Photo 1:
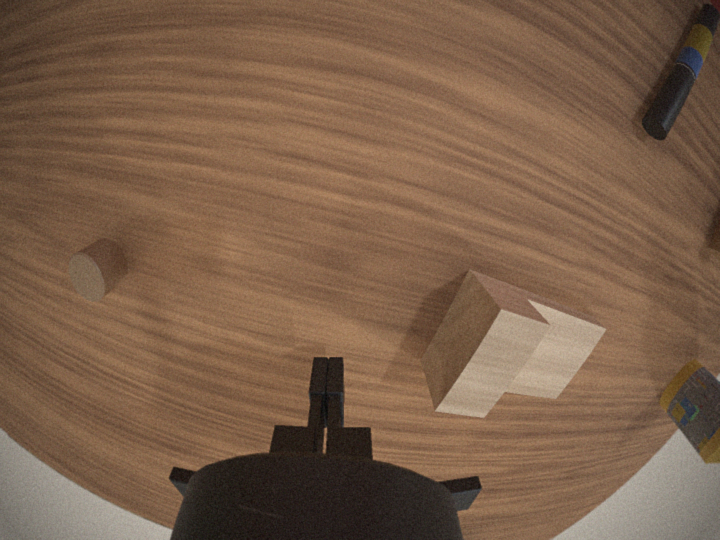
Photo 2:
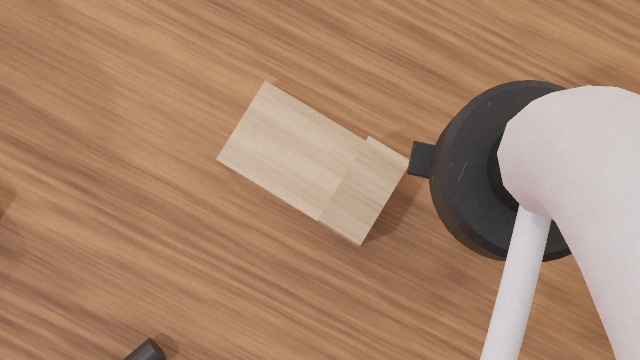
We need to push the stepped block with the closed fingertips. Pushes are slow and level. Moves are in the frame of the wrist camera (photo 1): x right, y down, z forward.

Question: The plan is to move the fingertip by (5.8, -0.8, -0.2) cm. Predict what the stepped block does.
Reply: It slides along with almost no turn.
